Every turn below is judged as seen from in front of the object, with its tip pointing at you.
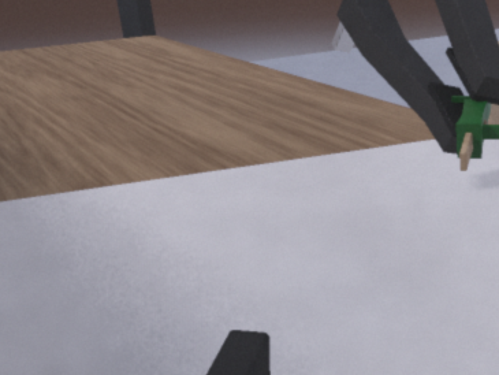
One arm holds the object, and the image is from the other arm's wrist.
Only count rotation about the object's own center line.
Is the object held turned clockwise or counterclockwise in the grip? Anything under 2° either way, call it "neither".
Counterclockwise

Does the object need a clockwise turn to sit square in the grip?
Yes
